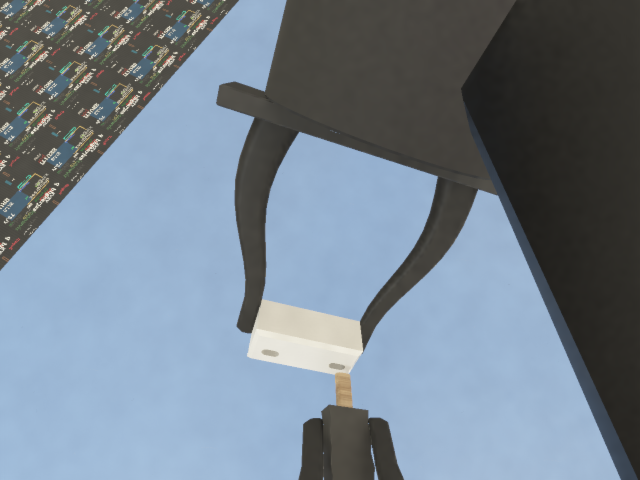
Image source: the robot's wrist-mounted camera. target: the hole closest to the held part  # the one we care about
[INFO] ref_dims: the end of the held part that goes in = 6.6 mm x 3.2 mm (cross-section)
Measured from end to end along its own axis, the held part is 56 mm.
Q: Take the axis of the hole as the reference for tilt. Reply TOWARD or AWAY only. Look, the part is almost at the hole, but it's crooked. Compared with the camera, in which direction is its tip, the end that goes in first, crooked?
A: TOWARD
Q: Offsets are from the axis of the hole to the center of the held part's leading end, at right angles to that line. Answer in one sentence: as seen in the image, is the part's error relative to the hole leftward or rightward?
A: Its error is rightward.
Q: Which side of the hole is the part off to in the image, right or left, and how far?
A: Right, 2.3 mm
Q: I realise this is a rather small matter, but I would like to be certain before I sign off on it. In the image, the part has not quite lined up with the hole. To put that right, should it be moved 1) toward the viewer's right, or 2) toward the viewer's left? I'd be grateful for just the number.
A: 2
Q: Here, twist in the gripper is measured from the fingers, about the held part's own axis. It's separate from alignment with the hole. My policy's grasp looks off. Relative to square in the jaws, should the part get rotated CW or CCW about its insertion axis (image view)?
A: CCW
